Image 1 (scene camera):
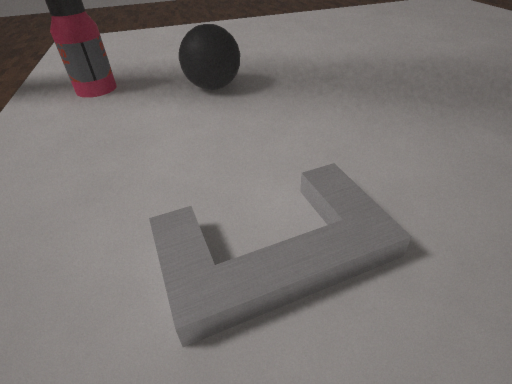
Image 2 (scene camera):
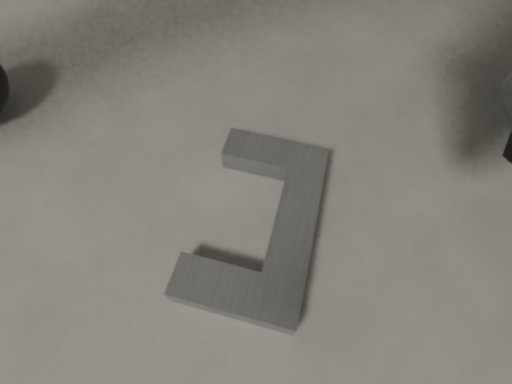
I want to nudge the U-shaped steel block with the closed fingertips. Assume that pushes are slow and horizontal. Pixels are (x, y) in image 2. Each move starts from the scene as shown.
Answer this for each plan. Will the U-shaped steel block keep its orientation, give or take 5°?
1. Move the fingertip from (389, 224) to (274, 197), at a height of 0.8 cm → No.
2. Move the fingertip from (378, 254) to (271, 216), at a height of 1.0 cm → Yes.
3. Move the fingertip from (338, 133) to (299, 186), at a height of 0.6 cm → Yes.
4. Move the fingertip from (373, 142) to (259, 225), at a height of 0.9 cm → No.
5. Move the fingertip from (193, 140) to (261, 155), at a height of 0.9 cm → No.
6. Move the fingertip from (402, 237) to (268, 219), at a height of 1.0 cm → Yes.
